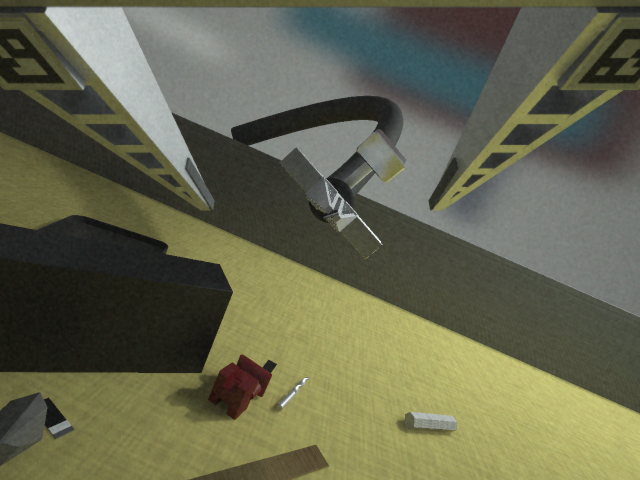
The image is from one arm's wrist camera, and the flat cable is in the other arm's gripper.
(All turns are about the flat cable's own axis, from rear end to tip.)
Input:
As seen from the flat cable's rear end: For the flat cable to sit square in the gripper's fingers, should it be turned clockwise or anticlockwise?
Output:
Clockwise

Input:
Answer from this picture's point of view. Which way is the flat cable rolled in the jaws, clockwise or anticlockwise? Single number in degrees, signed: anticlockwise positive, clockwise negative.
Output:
-23

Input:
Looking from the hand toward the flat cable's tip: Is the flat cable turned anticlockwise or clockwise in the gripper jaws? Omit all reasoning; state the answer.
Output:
Anticlockwise
